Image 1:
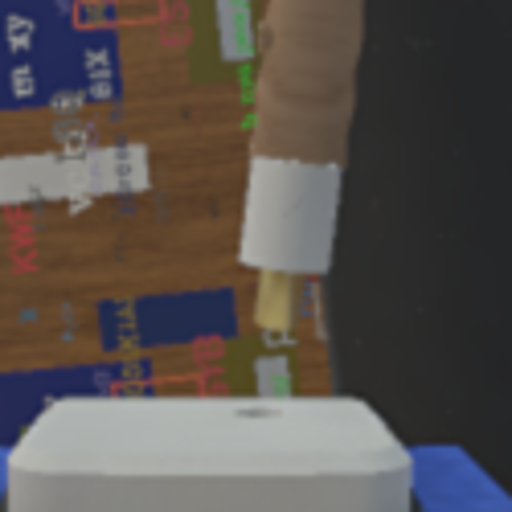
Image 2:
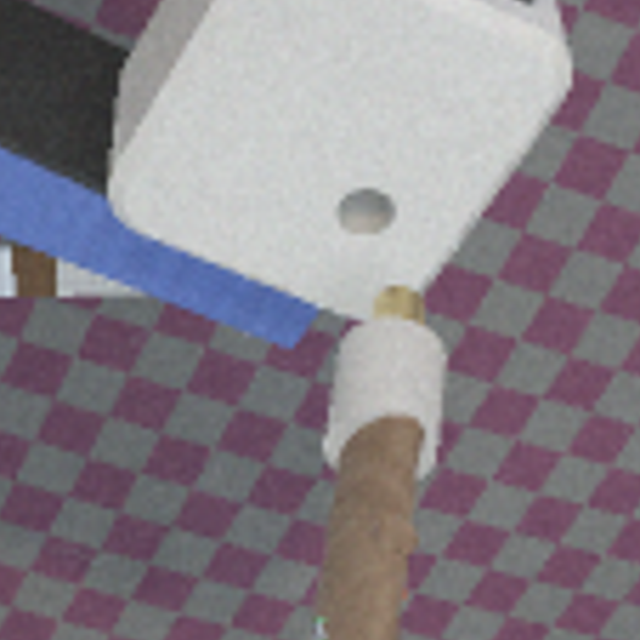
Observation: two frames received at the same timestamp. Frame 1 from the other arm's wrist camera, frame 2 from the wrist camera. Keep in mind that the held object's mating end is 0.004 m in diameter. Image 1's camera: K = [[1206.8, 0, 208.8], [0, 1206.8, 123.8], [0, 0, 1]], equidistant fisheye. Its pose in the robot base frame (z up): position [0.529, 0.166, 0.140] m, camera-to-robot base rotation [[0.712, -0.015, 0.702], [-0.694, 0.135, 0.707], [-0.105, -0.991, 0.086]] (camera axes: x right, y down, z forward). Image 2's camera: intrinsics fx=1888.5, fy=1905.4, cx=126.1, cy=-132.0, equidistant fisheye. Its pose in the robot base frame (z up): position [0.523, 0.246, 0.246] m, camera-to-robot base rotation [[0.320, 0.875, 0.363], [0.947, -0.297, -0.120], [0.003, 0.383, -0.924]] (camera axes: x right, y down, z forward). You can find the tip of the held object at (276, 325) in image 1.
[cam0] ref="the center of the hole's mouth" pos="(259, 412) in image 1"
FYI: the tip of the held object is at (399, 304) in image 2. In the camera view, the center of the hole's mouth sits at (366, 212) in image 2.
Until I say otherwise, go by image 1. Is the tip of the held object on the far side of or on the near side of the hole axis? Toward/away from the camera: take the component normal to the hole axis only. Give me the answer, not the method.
far side
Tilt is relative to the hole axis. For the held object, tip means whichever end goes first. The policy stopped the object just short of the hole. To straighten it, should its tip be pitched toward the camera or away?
Its tip should be pitched toward the camera.
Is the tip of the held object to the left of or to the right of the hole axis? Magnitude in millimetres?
1 mm right
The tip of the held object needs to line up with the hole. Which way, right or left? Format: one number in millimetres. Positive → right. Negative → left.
-1
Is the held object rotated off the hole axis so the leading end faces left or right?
left
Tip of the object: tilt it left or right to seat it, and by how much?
Right by 7°
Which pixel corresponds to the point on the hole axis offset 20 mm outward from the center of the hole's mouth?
(259, 183)
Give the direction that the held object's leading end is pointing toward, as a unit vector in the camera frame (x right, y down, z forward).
[-0.12, 0.99, 0.03]
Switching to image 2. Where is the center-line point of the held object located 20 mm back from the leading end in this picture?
(372, 508)
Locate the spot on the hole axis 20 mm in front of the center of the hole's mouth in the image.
(378, 390)
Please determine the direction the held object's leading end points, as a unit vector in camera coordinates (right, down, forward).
[0.20, -0.51, 0.84]
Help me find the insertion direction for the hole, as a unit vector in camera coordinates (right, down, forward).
[0.06, -0.46, 0.89]
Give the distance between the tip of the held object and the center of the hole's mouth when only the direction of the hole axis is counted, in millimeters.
7
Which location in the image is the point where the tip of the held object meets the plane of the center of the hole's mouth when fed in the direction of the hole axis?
(393, 242)
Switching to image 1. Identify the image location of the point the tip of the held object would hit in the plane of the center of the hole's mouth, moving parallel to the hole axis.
(275, 406)
